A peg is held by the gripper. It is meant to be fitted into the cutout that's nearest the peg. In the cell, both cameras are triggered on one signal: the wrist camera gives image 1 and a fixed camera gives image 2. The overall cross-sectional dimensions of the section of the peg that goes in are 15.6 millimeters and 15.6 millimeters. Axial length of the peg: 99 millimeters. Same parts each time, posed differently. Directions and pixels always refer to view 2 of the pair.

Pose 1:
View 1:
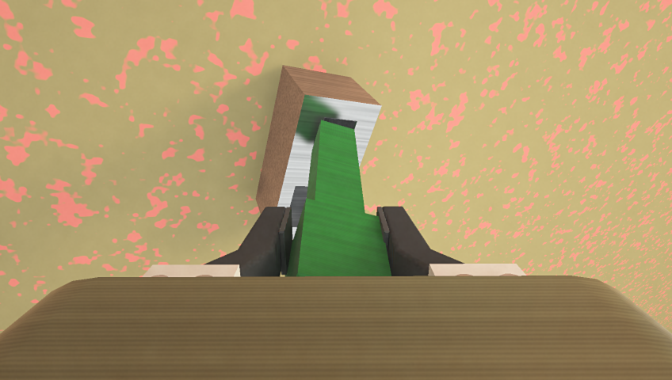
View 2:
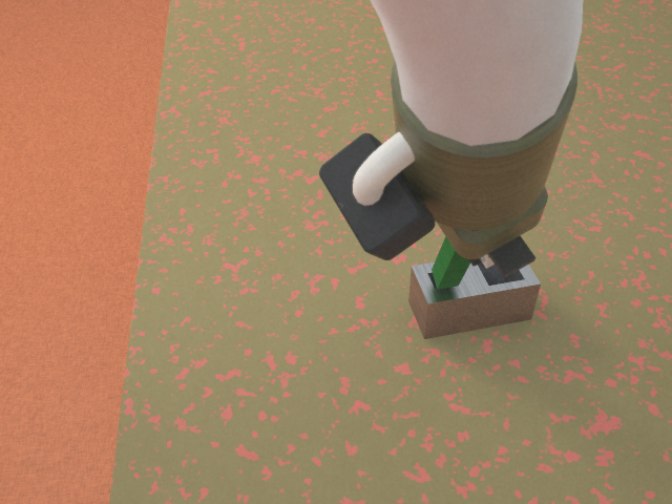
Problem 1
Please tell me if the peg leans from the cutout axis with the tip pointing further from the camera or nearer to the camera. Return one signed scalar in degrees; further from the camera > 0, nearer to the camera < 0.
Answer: 20

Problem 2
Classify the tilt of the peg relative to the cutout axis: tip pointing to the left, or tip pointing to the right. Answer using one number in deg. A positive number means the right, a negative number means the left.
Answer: -8
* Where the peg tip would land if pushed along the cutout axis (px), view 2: [444, 283]

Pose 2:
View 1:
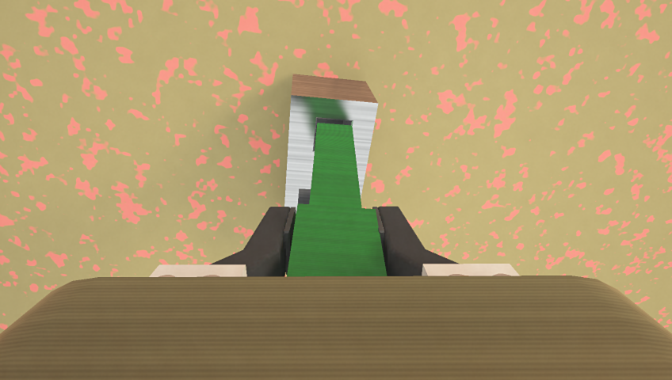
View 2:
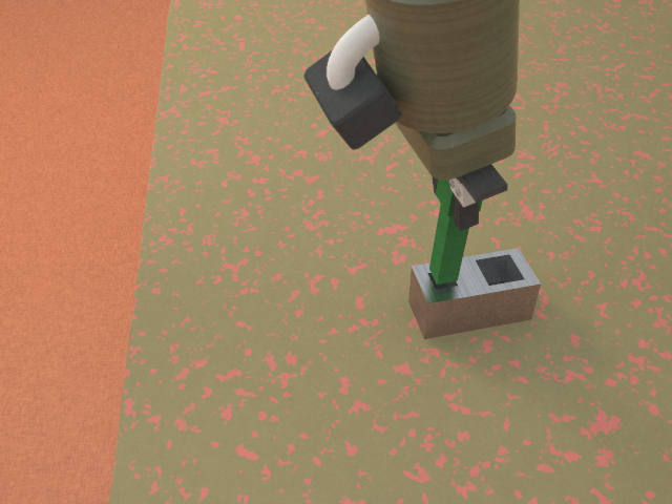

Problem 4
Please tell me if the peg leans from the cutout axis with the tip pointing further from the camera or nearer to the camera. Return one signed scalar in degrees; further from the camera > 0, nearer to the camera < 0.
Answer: 3

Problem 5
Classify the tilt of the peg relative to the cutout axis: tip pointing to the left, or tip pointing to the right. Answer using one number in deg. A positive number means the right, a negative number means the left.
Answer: -3
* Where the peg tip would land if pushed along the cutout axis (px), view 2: [442, 279]

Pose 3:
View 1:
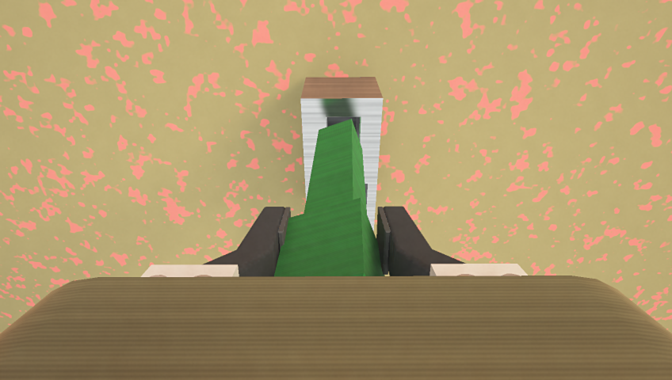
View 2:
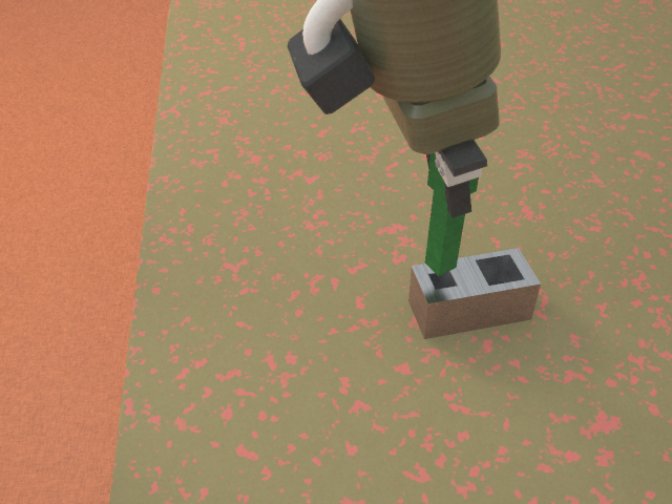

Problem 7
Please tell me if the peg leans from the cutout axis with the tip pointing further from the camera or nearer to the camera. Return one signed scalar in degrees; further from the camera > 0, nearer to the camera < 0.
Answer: 2

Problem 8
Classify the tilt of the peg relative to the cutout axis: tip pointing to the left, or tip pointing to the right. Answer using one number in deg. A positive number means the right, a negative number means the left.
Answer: -1
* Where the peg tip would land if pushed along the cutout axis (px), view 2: [438, 281]
